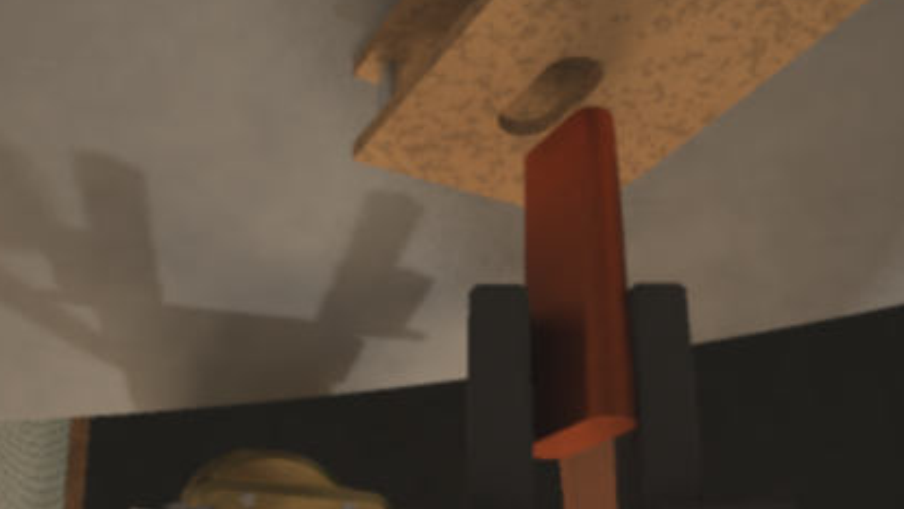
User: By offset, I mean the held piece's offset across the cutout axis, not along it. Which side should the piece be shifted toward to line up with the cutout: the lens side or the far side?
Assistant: the lens side
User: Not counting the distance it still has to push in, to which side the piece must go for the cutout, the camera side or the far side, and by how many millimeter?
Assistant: To the camera side, 4.1 mm.
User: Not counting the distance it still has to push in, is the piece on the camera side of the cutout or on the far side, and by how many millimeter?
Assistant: On the far side, 4.1 mm.
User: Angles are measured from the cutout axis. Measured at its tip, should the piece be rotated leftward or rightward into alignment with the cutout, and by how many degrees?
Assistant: Leftward, 5°
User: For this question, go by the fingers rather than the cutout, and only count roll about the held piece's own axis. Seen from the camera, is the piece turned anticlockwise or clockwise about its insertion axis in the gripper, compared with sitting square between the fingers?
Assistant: Clockwise
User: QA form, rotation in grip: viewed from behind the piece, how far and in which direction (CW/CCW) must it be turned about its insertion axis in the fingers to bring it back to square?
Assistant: 31° CCW
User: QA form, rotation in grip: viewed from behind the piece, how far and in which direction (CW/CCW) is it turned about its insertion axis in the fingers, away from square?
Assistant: 31° CW
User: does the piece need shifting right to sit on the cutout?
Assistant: no
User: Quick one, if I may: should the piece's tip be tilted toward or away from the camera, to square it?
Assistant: Toward
